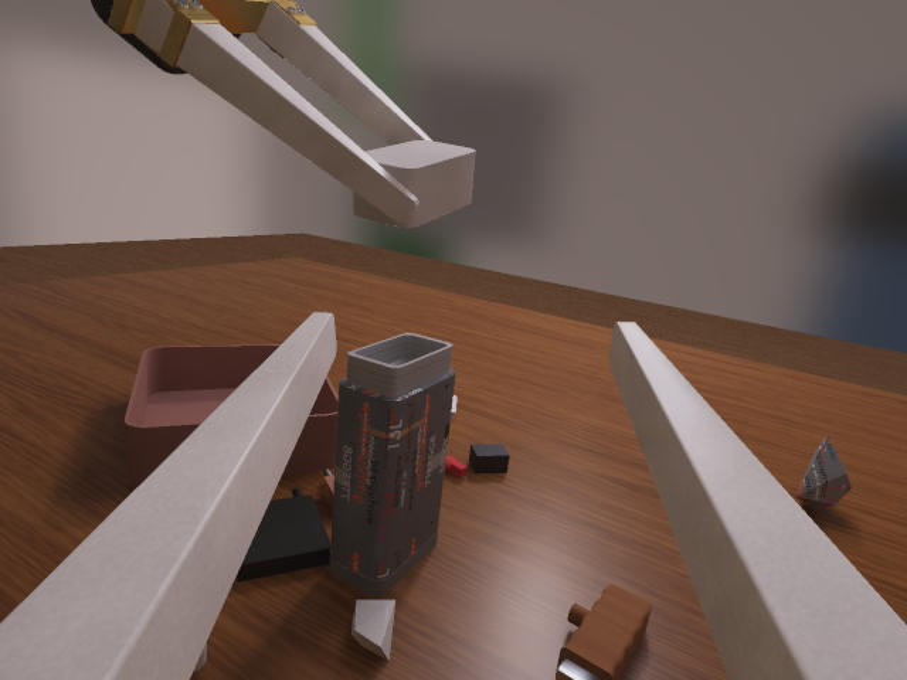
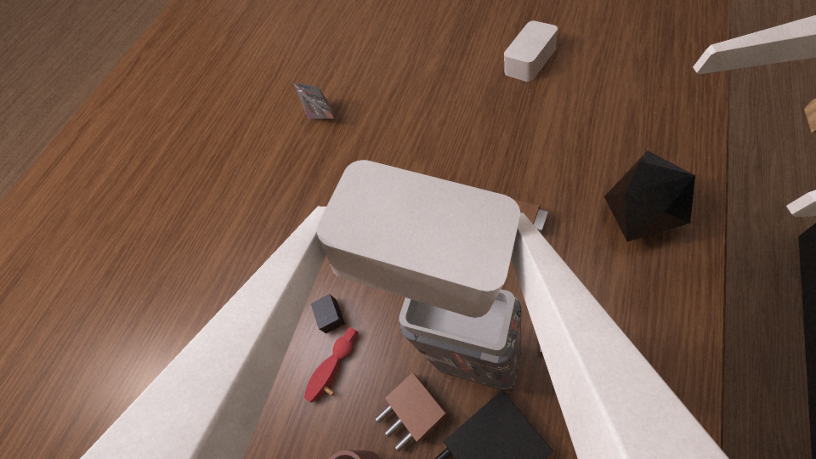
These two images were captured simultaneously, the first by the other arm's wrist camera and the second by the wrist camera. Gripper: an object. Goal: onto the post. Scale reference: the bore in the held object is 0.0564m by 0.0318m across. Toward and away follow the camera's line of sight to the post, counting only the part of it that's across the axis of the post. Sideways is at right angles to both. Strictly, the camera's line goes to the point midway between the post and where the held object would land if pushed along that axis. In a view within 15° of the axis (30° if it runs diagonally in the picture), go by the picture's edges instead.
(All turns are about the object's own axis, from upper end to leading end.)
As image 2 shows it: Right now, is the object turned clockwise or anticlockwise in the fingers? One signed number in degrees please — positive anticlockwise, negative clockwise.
-15

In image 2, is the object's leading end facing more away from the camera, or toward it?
Away

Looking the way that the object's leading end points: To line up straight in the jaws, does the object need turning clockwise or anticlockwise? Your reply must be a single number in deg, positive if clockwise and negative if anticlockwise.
-15

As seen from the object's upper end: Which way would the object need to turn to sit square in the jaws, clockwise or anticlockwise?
Anticlockwise

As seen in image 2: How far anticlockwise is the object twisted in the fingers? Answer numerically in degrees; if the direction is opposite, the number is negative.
-15
